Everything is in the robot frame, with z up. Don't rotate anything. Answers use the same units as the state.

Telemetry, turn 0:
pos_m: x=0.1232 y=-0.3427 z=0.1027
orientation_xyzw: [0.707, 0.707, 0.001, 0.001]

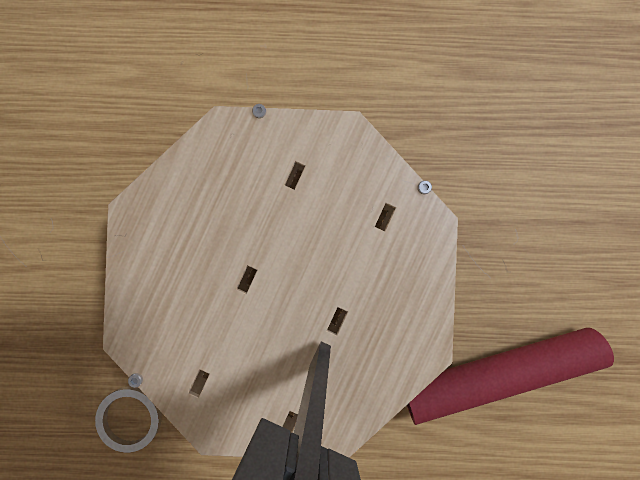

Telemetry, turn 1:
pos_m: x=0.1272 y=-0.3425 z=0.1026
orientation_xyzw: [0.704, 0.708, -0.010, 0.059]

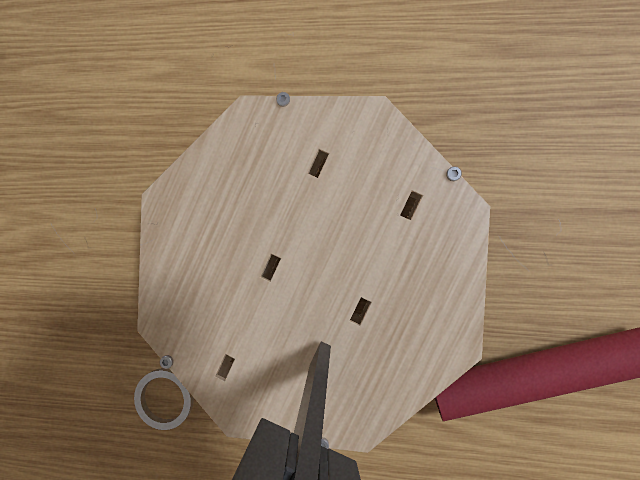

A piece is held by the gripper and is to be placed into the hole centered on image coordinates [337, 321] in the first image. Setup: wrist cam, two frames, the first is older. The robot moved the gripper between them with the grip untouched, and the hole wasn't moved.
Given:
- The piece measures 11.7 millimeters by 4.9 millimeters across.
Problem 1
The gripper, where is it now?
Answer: x=0.1272 y=-0.3425 z=0.1026

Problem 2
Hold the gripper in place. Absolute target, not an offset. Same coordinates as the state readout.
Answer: x=0.1272 y=-0.3425 z=0.1026

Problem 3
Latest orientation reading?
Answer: [0.704, 0.708, -0.010, 0.059]
